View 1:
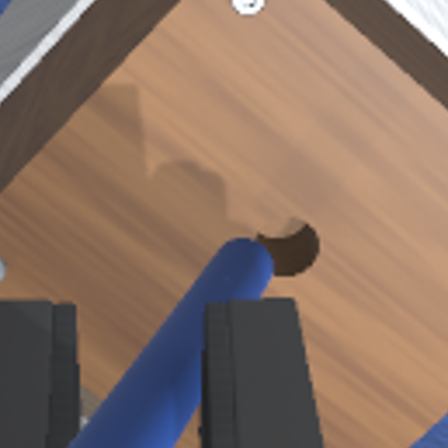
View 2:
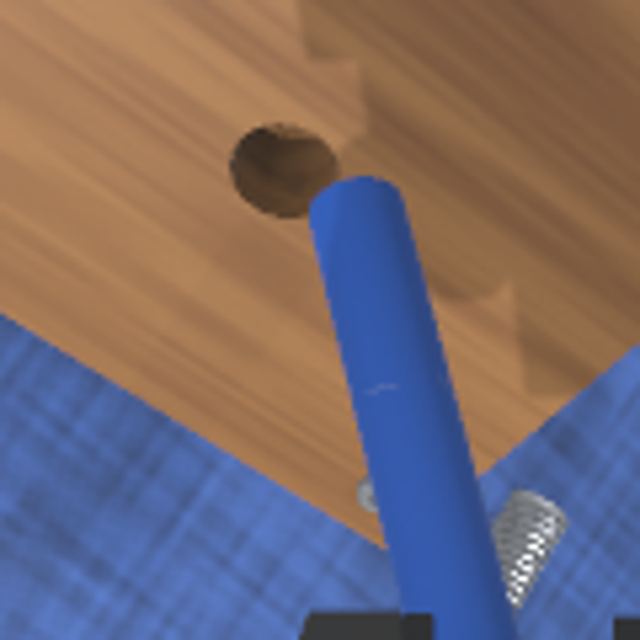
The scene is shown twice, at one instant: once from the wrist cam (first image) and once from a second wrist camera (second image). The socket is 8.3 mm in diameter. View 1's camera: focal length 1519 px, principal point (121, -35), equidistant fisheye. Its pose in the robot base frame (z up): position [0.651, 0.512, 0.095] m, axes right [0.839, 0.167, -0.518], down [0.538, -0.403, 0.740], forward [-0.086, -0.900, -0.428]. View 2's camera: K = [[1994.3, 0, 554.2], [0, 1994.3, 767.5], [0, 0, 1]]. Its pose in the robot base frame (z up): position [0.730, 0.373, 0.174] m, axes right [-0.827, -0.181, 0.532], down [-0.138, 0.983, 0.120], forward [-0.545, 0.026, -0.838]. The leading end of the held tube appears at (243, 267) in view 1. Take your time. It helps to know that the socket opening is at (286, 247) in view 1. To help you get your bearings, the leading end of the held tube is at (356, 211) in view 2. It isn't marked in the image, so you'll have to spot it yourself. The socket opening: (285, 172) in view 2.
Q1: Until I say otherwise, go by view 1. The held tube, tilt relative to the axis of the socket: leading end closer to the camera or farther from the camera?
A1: Farther

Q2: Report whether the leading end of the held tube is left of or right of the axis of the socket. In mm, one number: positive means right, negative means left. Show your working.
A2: Leading end at (243, 267), socket at (286, 247)
Gap along the axis ≈ 4.9 mm
Pushed straight in, it lands at (240, 248)
Its miss has a component of 45.2 px left
Scale that way ≈ 8.14 px/mm
Offset = 45.2 / 8.14 = 5.6 mm
Answer: -5.6
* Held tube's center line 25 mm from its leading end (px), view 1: (204, 326)
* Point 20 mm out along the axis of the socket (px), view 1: (302, 329)
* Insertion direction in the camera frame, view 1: [0.01, -0.29, 0.96]
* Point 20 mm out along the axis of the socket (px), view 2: (262, 341)
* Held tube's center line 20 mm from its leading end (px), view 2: (411, 430)
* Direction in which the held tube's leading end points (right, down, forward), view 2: [-0.23, -0.88, 0.42]
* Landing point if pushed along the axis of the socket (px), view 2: (360, 172)
